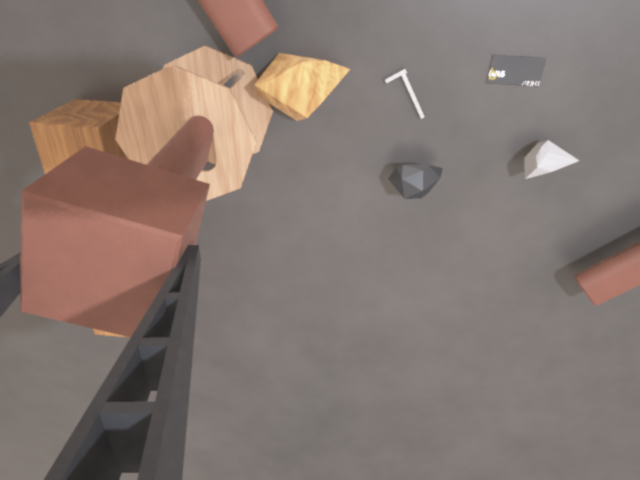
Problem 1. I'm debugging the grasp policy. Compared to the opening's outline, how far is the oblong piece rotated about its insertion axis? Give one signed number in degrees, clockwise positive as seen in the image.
19°
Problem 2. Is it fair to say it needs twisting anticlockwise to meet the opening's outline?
Yes
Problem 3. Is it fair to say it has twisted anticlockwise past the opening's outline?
No
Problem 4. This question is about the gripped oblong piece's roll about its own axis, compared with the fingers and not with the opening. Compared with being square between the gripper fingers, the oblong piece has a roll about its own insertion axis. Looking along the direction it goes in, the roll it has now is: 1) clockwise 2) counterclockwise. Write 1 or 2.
1
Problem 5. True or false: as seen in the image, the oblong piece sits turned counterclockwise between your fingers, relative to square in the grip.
False
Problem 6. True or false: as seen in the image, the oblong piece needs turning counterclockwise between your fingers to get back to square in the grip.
True
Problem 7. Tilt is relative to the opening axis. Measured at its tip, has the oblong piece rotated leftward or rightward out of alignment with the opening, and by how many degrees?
Leftward, 5°
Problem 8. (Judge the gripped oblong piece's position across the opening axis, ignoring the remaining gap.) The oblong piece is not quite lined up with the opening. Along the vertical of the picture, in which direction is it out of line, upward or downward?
Upward
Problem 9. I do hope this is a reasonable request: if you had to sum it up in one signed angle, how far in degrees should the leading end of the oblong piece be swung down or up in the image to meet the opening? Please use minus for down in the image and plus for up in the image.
+3°
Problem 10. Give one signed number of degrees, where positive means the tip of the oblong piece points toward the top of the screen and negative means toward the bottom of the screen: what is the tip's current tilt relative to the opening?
-3
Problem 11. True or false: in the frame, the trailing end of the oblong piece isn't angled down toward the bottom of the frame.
True
